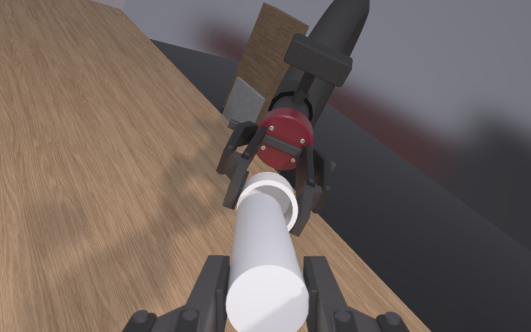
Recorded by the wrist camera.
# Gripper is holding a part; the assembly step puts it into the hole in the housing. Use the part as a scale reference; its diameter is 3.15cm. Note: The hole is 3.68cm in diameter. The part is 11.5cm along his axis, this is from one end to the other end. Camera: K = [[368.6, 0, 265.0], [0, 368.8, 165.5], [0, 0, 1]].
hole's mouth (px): (267, 210)
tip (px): (259, 215)
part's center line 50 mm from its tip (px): (261, 241)
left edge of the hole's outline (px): (241, 210)
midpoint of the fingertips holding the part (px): (266, 277)
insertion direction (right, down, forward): [0.01, -0.14, 0.99]
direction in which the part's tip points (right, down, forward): [-0.05, -0.16, 0.99]
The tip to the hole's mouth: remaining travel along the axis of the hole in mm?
Hard to tell when looking along the axis: about 6 to 33 mm. A look from the side would help.
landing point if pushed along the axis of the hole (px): (259, 211)
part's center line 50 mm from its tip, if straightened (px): (257, 239)
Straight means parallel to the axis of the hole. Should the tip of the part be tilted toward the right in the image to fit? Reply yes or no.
yes
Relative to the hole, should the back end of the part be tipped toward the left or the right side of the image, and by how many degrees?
Toward the left side, 3 degrees
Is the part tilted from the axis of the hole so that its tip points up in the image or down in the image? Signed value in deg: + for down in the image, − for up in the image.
-1
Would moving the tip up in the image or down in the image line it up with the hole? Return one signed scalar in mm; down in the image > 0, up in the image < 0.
-1
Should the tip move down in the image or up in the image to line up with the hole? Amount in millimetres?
up, 1 mm
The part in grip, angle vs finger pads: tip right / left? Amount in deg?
left, 3 degrees
